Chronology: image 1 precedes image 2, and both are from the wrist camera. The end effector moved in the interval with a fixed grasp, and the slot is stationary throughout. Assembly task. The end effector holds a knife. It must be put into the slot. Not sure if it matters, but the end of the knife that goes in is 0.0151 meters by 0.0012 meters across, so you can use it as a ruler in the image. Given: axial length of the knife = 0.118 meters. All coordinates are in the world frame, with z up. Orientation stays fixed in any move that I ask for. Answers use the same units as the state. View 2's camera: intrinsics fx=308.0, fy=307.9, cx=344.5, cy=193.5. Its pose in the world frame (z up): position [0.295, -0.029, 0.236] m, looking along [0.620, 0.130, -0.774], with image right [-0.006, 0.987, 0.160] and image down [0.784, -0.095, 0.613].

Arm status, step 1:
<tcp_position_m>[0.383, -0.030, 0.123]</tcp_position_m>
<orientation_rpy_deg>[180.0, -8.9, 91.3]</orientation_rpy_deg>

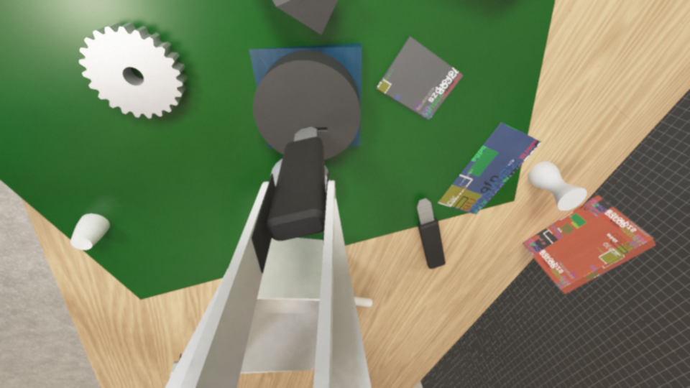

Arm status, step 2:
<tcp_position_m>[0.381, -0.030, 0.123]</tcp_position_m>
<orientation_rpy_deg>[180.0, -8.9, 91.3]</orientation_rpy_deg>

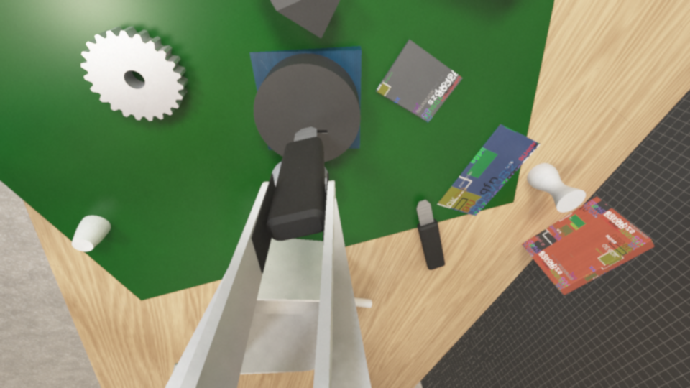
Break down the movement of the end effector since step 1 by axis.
[-0.002, 0.000, 0.000]

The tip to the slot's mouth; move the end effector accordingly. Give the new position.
[0.386, -0.023, 0.119]
